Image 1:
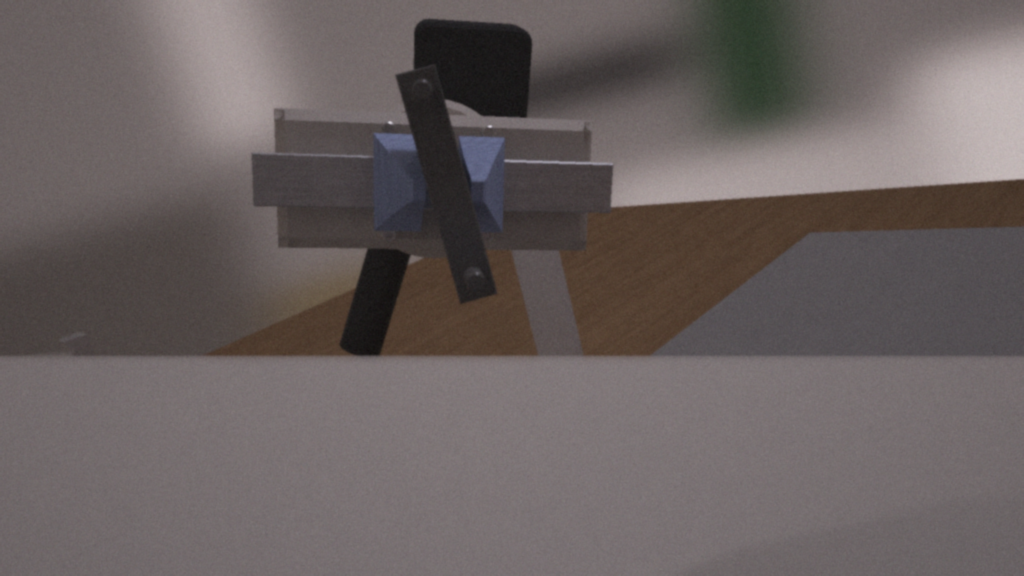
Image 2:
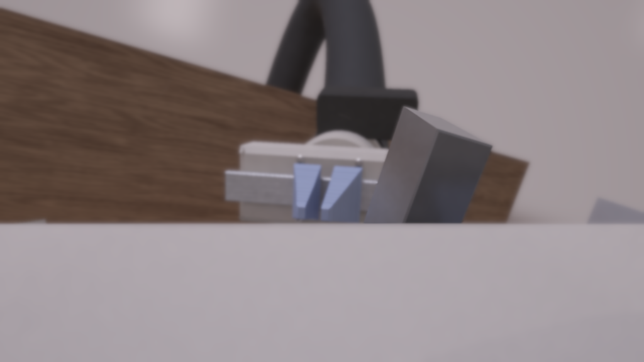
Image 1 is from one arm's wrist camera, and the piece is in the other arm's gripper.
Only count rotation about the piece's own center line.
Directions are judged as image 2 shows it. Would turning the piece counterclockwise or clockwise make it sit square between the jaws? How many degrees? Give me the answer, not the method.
counterclockwise, 16°
